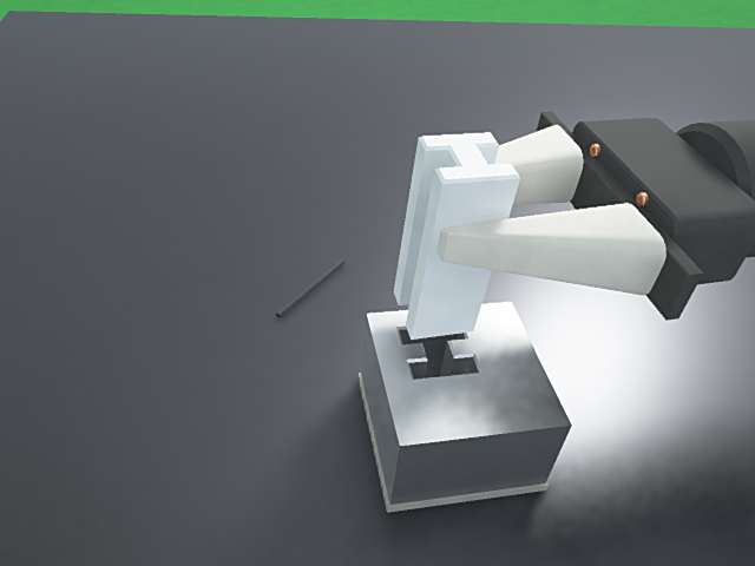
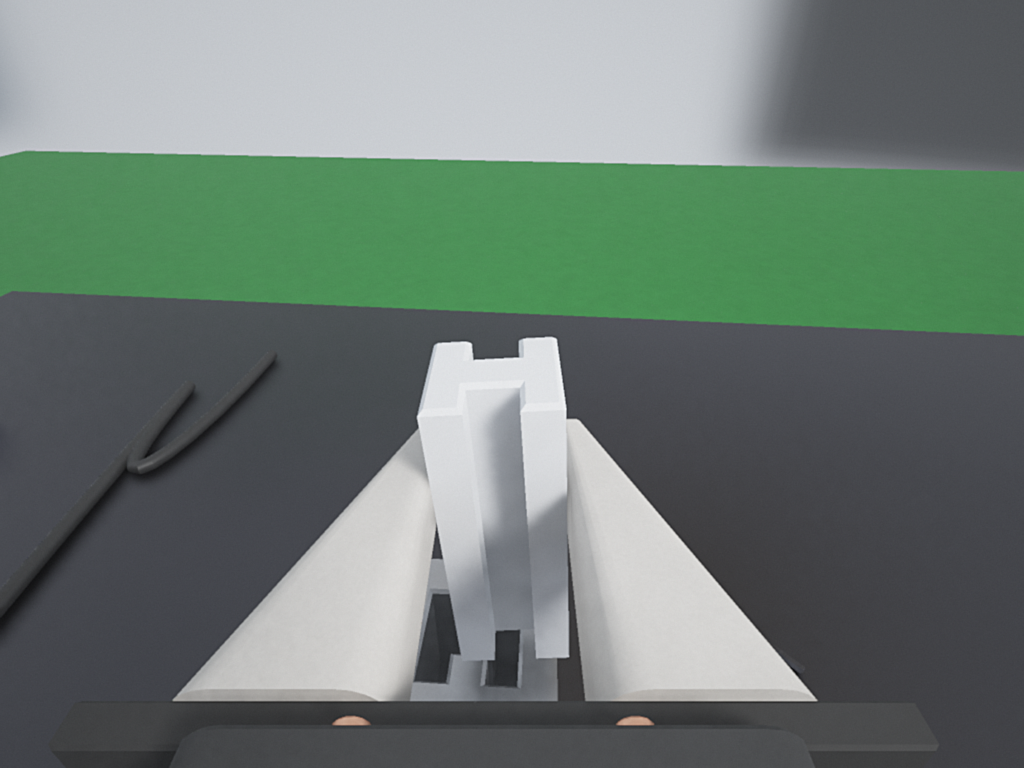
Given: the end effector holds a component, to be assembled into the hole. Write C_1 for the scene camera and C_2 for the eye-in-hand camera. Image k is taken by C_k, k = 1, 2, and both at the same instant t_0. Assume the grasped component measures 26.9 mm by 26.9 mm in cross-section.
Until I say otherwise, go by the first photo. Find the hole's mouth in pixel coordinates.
[438, 349]

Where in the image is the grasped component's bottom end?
[432, 312]

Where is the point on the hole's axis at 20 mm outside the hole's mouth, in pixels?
[445, 314]

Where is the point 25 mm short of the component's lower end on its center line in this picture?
[442, 269]

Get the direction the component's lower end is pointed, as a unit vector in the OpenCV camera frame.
[-0.09, 0.71, 0.70]

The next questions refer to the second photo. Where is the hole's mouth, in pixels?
[471, 634]

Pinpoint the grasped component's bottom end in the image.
[515, 614]

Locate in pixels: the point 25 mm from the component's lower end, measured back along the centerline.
[509, 552]

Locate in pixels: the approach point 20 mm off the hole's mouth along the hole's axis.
[468, 588]

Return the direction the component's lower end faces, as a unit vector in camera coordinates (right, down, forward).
[0.06, 0.84, 0.54]

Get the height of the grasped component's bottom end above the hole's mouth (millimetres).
9.1

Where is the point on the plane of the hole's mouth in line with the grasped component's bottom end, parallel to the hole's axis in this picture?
[515, 635]

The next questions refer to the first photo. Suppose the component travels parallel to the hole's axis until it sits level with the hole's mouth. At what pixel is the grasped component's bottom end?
[429, 328]

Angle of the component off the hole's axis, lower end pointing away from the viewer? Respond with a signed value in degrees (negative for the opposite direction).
+3

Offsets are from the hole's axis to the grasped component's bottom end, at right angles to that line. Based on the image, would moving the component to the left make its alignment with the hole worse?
Yes

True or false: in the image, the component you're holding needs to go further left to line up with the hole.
False

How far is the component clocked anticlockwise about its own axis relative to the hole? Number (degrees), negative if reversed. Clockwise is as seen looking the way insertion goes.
+3

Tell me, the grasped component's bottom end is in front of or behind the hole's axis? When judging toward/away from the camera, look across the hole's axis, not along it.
behind

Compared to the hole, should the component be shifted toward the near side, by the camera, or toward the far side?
Toward the near side, 11.2 mm.

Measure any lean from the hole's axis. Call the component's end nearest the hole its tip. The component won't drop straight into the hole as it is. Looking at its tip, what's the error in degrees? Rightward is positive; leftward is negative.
-2°

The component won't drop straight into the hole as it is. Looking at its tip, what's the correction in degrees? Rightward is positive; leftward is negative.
+2°

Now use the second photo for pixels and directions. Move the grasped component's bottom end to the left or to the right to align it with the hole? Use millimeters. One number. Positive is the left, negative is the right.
+12.3

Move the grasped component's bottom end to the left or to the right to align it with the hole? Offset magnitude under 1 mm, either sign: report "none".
left
